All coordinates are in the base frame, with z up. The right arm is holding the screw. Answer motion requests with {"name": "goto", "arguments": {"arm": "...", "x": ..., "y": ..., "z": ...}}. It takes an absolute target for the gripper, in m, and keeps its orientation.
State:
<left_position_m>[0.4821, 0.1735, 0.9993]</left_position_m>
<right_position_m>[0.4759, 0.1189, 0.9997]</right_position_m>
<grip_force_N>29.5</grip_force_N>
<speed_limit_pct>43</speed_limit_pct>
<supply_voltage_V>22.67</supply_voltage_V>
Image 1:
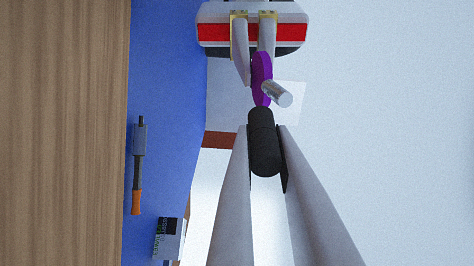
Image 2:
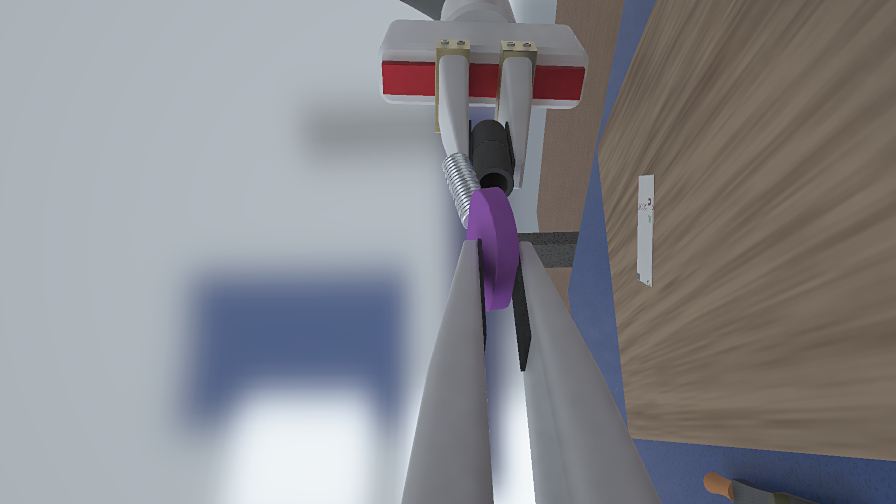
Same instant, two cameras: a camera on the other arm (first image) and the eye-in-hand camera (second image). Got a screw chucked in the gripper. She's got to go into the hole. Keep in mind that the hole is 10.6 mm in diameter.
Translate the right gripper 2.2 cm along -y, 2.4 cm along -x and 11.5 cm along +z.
{"name": "goto", "arguments": {"arm": "right", "x": 0.4519, "y": 0.0969, "z": 1.1147}}

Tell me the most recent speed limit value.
43%
